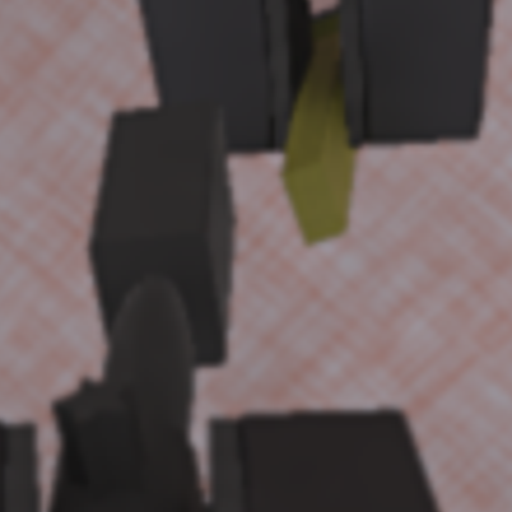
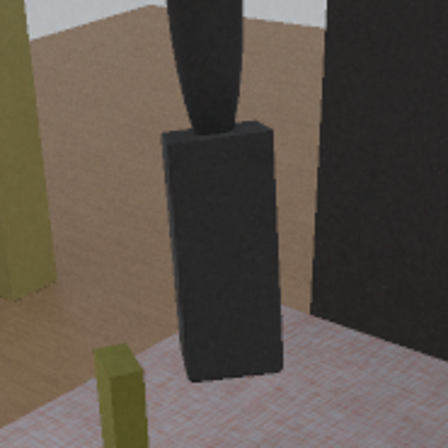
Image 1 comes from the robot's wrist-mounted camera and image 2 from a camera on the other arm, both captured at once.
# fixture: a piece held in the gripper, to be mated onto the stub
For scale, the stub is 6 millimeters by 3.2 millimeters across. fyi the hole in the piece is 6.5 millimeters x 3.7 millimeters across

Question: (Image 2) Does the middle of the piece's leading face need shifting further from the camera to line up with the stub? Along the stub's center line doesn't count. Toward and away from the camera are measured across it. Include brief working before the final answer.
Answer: Image 2: leading end at (229, 360), stub at (117, 359)
Image 1: leading end at (174, 167), stub at (313, 205)
Let g be the gap along the axis, d the offset away from image 2's camera, and s the offset to the right in image 2
s ≈ 10.0 mm
In image 2 it looks -0.9 mm out along the axis: 0.89 g + 0.45 d - 0.03 s = -0.9
In image 1 it looks -1.1 mm out along the axis: 0.34 g + 0.92 d + 0.2 s = -1.1
Solving: g = 1.3 mm, d = -3.8 mm
So: yes

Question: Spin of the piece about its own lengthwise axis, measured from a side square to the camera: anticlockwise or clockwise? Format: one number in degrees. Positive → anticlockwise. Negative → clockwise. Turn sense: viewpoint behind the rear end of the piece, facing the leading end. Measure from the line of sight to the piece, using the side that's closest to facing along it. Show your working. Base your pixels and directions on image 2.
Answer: Across its leading end, its midline runs from (184, 366) to (275, 355)
Square to the camera, that would run from (183, 364) to (275, 356)
So it's rolled about 5° anticlockwise
So: 5

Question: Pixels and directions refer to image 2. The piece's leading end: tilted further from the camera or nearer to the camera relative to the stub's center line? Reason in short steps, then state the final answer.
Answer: If it were straight, the piece would be seen about 63° from end-on
It's seen about 73° from end-on
Its rear end leans 73 - 63 = 10° further from the camera, so its leading end points nearer to the camera
So: nearer

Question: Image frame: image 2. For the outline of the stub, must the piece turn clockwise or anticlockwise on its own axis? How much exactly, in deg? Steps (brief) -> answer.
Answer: Across its leading end, its midline runs from (184, 366) to (275, 355)
Matched to the stub, that would run from (186, 369) to (272, 352)
So it's rolled about 14° clockwise
So: 14° anticlockwise
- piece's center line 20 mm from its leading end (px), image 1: (156, 316)
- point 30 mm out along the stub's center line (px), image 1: (284, 372)
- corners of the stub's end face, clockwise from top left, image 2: (93, 349), (126, 342), (143, 370), (109, 377)
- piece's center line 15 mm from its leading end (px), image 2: (217, 180)
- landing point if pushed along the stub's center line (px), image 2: (229, 372)
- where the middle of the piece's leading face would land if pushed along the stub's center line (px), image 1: (176, 162)
